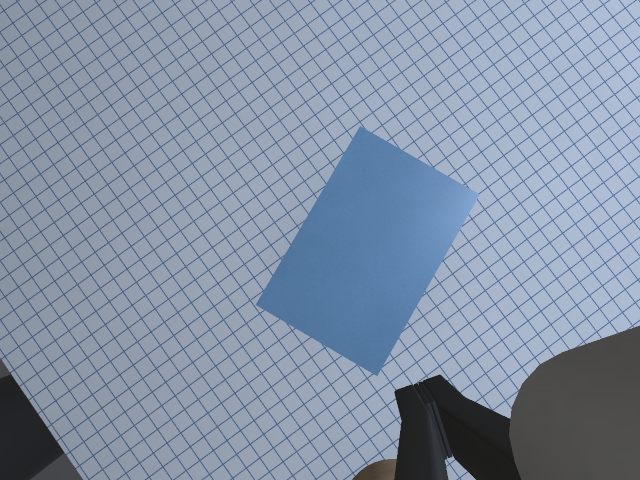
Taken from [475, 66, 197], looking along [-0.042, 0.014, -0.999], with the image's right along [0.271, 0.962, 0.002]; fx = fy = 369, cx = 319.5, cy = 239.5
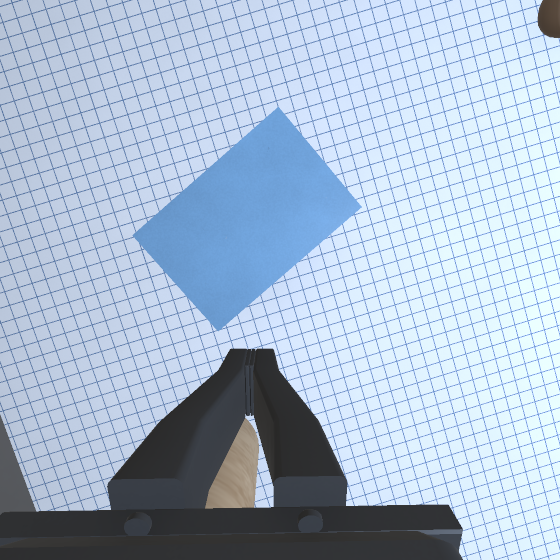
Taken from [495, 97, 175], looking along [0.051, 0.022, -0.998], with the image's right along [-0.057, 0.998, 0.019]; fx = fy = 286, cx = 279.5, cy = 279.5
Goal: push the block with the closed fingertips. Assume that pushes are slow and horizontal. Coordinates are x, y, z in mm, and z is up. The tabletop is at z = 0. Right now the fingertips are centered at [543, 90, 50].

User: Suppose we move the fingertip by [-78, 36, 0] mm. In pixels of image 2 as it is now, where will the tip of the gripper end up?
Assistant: [344, 199]

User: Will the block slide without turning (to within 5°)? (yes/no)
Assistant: no
